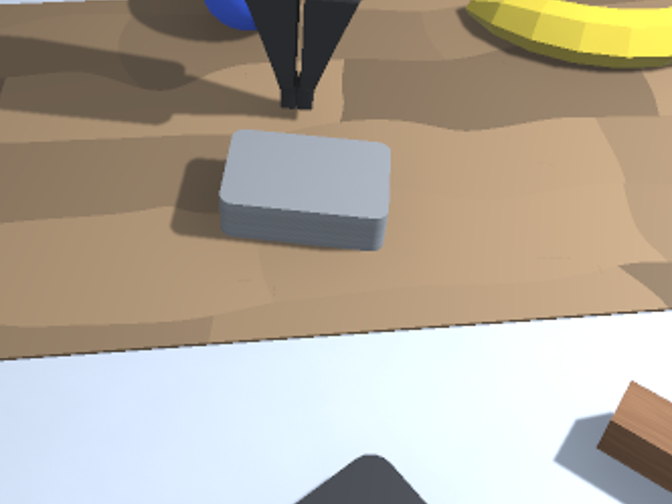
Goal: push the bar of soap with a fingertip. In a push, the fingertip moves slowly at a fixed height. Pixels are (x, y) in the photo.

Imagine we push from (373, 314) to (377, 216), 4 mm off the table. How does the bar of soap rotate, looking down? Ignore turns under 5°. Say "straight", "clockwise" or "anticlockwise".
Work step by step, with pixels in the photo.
In the photo, it goes mostly up.
The center of mass is at (306, 188). Projected to the push's height, it's at (305, 198).
The push's line passes right of the center of mass.
Pushing up, right of the center of mass, turns it counterclockwise.
Answer: anticlockwise
